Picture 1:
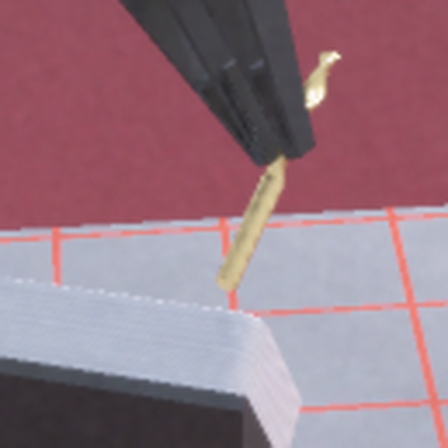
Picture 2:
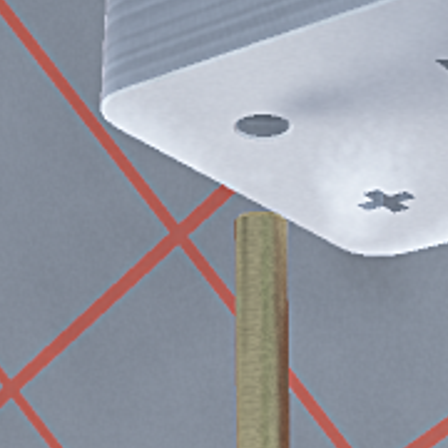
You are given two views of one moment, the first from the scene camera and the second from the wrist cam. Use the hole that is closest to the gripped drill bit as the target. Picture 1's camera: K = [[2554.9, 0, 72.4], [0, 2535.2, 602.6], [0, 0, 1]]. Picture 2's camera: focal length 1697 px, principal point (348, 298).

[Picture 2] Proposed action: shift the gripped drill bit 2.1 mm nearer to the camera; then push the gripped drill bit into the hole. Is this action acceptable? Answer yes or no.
No. That move goes the wrong way. Tilt the gripped drill bit's back end 11 degrees nearer to the camera, pivoting on its leading end. Shift the gripped drill bit 2.1 mm further from the camera. Then slide it straight in.
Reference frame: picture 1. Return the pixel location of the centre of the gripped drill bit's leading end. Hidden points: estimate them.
(225, 285)
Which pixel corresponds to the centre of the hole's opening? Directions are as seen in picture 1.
(219, 333)
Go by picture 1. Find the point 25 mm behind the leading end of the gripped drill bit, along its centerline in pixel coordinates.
(261, 205)
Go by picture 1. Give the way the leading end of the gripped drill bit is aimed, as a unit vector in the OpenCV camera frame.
[-0.39, 0.85, -0.35]
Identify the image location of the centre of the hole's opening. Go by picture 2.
(263, 127)
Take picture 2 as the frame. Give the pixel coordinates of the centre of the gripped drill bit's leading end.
(260, 215)
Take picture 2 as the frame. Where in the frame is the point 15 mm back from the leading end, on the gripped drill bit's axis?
(262, 345)
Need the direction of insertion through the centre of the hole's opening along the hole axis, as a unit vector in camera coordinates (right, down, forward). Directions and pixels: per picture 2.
[-0.01, -0.94, 0.34]
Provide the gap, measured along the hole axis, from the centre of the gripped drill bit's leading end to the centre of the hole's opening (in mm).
12.1
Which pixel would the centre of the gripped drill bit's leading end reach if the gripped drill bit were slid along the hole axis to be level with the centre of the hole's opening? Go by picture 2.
(261, 120)
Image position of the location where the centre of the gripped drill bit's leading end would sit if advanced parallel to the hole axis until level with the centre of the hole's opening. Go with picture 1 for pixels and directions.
(213, 329)
